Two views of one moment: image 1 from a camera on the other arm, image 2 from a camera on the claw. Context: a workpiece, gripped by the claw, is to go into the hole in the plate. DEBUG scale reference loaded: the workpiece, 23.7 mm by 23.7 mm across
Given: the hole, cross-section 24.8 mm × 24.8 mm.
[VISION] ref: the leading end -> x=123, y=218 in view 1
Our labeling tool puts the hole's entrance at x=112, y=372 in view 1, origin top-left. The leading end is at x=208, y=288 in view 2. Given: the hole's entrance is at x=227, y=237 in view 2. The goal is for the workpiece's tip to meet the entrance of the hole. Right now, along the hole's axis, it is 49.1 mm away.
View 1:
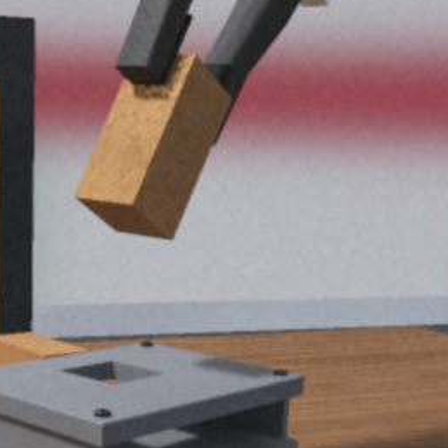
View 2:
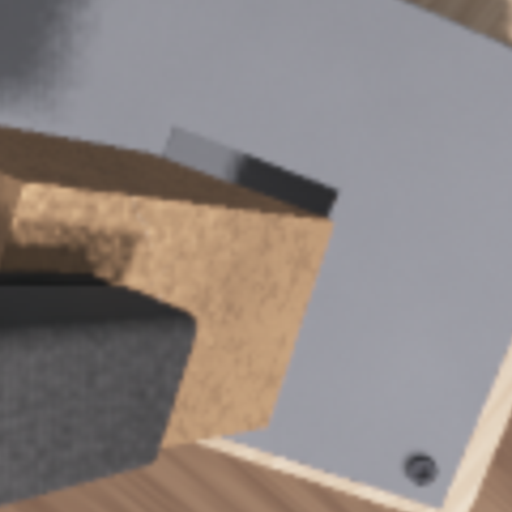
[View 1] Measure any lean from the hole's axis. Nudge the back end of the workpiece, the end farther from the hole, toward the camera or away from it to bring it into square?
Toward the camera

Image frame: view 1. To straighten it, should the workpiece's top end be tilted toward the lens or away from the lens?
Toward the lens, 21 degrees.

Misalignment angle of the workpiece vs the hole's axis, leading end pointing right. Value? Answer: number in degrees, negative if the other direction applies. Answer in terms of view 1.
-20

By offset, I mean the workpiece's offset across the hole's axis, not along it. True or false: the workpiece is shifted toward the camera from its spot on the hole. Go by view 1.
True

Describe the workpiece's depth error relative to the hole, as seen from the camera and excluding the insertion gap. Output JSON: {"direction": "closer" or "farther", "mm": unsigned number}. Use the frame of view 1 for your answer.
{"direction": "closer", "mm": 1.9}
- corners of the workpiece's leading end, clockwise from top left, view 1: x=73, y=196, x=132, y=204, x=172, y=240, x=115, y=231
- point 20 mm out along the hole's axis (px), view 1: x=114, y=310
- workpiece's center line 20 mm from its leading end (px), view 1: x=147, y=161
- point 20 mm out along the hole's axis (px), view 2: x=217, y=262
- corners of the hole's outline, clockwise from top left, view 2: x=173, y=125, x=339, y=190, x=278, y=344, x=112, y=285
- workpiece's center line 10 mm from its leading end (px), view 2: x=156, y=287
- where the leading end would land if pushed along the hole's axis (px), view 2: x=234, y=221
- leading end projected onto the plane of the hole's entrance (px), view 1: x=118, y=373

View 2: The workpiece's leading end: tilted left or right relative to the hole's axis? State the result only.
right
